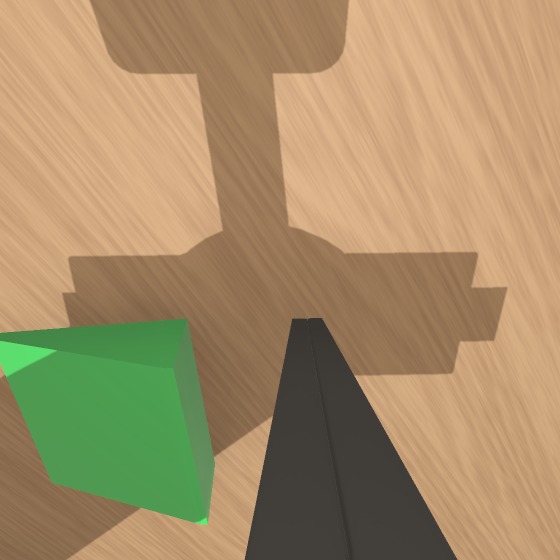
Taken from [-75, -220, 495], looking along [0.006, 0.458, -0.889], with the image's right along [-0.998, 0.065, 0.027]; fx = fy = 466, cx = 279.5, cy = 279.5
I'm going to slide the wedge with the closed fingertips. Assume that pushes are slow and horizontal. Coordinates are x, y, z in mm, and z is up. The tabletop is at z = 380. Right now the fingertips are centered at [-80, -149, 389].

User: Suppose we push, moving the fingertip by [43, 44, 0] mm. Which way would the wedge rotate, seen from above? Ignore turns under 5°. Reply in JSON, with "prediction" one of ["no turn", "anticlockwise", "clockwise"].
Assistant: {"prediction": "clockwise"}

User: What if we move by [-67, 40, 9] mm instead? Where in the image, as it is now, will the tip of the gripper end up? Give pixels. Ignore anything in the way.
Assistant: [543, 447]
